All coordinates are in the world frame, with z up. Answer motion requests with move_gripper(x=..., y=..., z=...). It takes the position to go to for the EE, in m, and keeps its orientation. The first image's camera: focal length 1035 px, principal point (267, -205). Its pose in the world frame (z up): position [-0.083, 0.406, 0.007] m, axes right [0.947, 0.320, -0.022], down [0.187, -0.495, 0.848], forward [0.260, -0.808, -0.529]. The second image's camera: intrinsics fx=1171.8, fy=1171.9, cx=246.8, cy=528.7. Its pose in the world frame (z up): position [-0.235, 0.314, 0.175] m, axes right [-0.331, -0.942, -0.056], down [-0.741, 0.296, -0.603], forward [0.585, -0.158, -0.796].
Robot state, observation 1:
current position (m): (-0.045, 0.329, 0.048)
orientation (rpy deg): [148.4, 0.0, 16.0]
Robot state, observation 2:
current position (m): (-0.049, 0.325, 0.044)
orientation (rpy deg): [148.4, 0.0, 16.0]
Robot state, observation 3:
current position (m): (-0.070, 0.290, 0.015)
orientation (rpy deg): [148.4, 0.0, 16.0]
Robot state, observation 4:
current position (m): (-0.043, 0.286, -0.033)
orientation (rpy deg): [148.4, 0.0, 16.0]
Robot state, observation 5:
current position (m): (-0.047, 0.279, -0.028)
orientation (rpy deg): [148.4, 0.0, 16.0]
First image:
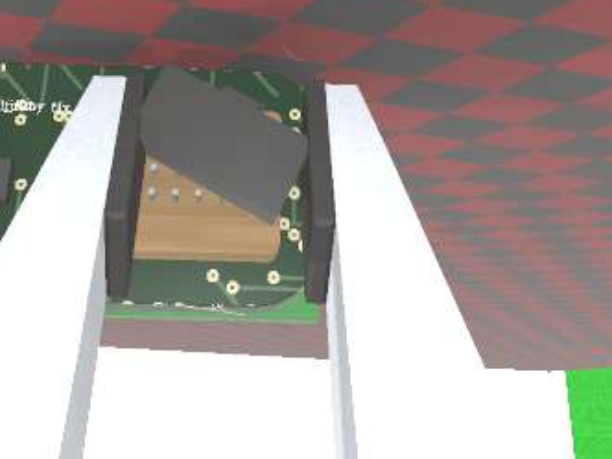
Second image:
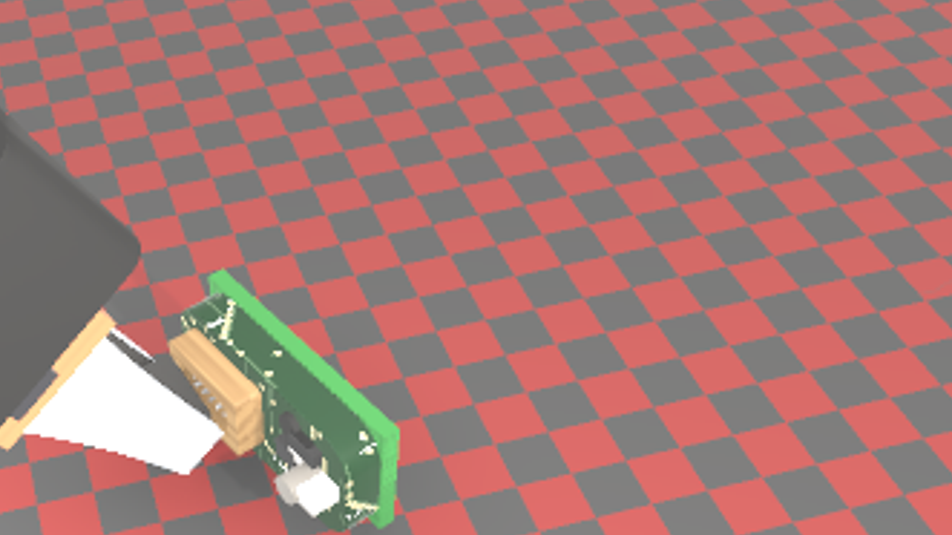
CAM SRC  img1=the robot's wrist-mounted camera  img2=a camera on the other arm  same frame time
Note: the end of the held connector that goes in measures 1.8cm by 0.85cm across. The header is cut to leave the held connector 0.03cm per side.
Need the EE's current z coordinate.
-0.028
